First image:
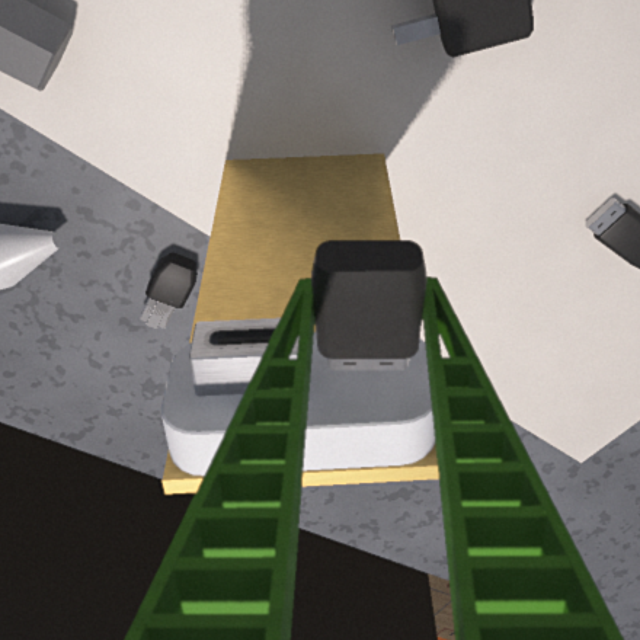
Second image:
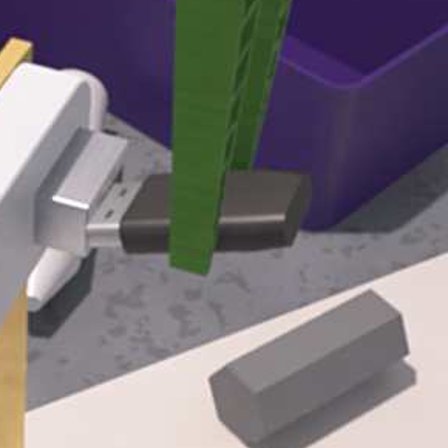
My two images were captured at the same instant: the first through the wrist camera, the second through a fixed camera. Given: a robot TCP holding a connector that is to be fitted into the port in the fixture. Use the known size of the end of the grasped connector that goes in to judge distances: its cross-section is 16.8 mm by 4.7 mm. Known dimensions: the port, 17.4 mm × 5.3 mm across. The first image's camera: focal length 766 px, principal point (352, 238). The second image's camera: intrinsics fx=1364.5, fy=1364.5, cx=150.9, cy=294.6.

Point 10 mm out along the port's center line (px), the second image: (154, 210)
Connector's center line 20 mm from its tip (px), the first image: (368, 309)
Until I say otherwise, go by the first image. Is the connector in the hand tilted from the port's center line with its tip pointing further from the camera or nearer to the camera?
Further
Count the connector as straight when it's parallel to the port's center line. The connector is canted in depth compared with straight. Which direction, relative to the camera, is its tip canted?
Away from the camera
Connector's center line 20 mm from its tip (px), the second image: (205, 211)
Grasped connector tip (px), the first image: (367, 360)
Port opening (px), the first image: (247, 336)
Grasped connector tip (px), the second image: (103, 214)
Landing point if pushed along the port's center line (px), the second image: (64, 204)
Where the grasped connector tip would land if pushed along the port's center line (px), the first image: (368, 387)
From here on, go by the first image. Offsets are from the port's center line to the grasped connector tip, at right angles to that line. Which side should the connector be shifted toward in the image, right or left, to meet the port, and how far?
Left, 25.7 mm
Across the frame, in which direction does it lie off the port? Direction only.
right
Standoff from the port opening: 7.6 mm
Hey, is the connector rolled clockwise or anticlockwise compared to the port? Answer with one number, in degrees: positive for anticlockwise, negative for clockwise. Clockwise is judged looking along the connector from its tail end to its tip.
-3
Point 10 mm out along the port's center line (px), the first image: (242, 302)
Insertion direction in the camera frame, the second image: [-0.95, -0.27, 0.18]
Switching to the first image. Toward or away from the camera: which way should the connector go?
Away from the camera
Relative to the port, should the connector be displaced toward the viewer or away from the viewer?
Away from the viewer
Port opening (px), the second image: (108, 198)
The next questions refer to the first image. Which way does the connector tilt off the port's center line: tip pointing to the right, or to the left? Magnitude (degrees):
1° right
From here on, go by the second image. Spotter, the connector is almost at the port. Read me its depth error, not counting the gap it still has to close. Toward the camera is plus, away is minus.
+32.4 mm
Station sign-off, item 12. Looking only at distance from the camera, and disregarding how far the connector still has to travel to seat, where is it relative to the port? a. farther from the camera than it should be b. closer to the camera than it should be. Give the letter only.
b
